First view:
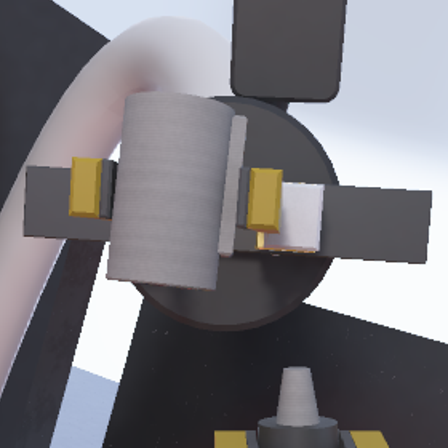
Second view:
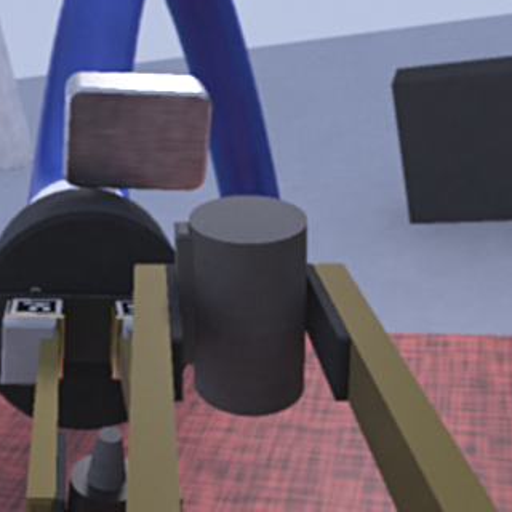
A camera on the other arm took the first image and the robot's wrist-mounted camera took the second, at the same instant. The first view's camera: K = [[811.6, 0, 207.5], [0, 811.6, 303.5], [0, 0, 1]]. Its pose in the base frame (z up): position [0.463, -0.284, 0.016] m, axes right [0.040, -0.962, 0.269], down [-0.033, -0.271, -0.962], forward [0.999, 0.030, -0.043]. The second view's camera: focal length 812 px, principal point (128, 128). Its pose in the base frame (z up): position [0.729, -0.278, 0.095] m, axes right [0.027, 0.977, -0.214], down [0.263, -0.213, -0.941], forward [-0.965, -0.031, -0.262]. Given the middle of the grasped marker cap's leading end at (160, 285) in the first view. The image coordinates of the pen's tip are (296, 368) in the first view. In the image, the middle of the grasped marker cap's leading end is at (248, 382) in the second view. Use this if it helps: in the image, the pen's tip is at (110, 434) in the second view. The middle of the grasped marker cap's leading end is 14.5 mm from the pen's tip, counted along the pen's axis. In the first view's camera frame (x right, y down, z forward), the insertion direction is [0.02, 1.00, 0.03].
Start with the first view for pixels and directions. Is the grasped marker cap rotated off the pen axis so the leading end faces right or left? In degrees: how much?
left, 8 degrees
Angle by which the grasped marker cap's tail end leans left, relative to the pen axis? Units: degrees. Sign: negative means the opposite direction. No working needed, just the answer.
-8
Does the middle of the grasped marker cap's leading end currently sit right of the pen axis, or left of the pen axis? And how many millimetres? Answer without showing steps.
left, 23 mm
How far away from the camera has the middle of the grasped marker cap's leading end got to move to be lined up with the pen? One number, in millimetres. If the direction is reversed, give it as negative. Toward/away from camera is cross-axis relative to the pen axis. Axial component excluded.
-4
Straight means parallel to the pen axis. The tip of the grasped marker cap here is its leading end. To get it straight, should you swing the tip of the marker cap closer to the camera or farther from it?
farther
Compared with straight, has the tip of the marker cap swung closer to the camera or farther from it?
closer
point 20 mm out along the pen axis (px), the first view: (294, 250)
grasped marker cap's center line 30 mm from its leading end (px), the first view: (179, 114)
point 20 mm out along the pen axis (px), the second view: (118, 336)
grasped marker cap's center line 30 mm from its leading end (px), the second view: (247, 225)
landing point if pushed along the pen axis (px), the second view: (239, 454)
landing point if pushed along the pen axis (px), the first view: (162, 368)
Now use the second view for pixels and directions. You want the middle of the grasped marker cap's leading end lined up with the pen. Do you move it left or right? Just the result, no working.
left
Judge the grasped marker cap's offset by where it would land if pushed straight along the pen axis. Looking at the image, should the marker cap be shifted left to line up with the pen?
Yes
